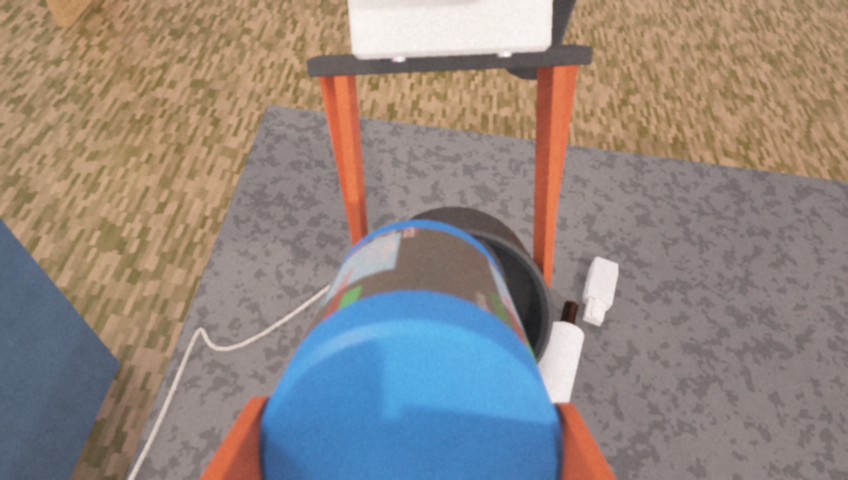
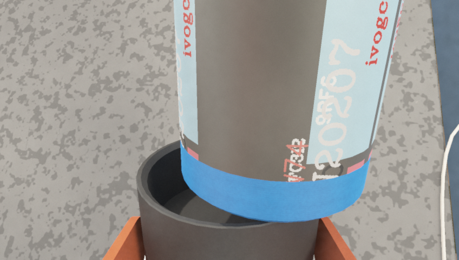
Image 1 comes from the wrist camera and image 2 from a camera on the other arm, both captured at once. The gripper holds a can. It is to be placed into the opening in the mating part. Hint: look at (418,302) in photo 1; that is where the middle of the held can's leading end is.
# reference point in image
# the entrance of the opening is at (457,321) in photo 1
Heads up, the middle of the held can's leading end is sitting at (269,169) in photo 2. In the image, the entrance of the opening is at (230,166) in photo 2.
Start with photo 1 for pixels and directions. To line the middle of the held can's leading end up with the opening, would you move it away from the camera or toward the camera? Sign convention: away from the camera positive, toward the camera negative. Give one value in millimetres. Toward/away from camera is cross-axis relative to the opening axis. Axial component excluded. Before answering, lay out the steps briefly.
Photo 1: leading end at (418,302), opening at (457,321)
Photo 2: leading end at (269,169), opening at (230,166)
Let g be the gap along the axis, d the offset away from photo 1's camera, and s the offset to the right in photo 1
s ≈ -13.6 mm
In photo 1 it looks -8.5 mm out along the axis: 0.39 g + 0.92 d + 0.08 s = -8.5
In photo 2 it looks -0.6 mm out along the axis: 0.88 g + 0.48 d - 0.02 s = -0.6
Solving: g = 4.4 mm, d = -9.9 mm
=> 9.9
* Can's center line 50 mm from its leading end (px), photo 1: (415,369)
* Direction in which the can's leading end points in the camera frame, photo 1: [0.01, -0.24, 0.97]
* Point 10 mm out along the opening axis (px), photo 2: (230,143)
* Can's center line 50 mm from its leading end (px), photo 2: (281,18)
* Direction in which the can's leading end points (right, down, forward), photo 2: [-0.02, 0.93, 0.37]
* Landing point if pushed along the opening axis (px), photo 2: (268,180)
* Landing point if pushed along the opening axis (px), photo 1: (418,298)
